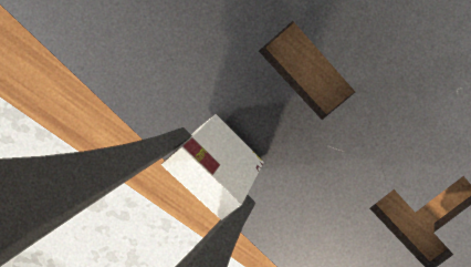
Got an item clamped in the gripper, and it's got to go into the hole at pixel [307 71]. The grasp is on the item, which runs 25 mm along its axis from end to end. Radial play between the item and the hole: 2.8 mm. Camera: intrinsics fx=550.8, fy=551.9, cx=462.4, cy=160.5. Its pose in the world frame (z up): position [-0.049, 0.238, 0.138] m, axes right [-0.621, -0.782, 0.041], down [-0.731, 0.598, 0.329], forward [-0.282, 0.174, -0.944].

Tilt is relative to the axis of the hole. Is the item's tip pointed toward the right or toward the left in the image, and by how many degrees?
Toward the left, 7°
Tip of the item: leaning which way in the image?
Left
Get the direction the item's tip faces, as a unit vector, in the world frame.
[0.08, 0.09, -0.99]
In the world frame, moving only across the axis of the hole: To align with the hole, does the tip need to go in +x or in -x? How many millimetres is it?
+x, 1 mm
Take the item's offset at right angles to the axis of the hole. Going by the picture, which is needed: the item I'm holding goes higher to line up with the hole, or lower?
higher
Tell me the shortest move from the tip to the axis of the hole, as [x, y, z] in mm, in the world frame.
[1.5, -25.2, 0.0]
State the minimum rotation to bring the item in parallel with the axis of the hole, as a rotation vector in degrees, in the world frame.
[-5, 5, 0]
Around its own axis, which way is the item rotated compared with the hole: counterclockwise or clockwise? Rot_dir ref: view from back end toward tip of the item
Clockwise
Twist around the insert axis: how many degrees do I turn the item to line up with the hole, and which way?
2°, counterclockwise
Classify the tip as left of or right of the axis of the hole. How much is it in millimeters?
Left, 19 mm
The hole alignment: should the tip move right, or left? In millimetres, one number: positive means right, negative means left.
+19
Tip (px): [231, 145]
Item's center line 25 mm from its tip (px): [202, 184]
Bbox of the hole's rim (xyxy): [258, 20, 355, 120]
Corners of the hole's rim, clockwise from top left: [258, 51], [292, 20], [355, 92], [321, 120]
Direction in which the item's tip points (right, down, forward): [-0.16, -0.33, 0.93]
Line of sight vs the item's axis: 22 degrees
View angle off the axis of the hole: 16 degrees
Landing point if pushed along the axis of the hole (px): [235, 142]
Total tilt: 7 degrees
